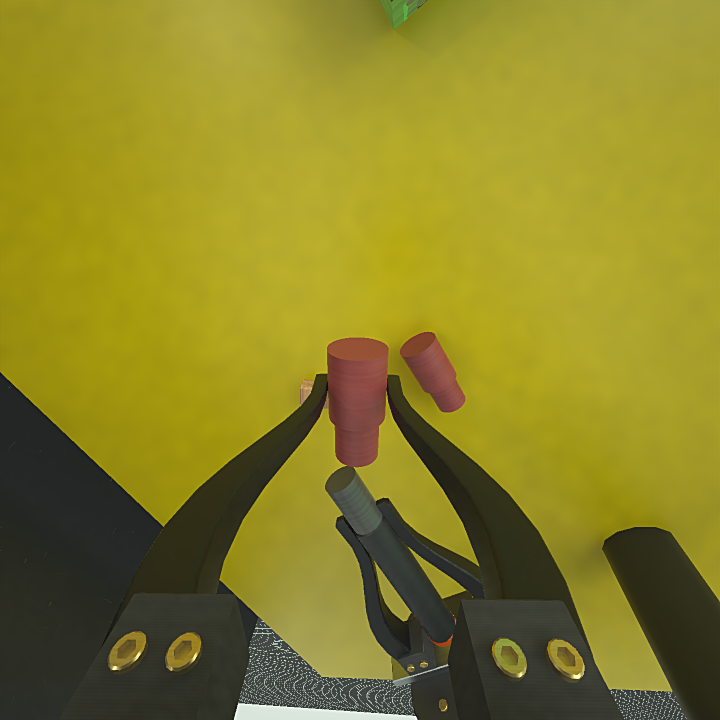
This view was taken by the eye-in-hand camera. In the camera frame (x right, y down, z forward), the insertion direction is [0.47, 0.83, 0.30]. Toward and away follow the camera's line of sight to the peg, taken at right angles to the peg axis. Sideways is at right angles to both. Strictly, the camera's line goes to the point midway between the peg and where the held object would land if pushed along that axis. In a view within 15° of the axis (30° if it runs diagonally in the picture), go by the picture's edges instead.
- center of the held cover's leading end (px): (356, 452)
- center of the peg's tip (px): (340, 479)
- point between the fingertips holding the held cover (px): (357, 376)
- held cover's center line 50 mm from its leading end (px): (357, 356)
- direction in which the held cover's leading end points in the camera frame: [-0.01, 0.91, 0.40]
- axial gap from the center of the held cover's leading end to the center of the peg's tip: 5.0 mm
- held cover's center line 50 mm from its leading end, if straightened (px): (301, 366)
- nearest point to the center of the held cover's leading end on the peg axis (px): (334, 471)
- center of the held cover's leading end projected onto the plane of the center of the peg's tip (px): (361, 460)

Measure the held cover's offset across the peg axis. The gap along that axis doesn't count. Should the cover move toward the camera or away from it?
toward

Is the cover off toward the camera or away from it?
away

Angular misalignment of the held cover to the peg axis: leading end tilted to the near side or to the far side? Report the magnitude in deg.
far side, 16°

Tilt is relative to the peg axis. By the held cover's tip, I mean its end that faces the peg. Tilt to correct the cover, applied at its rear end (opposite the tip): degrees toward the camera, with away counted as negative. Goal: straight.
-16°
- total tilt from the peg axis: 29°
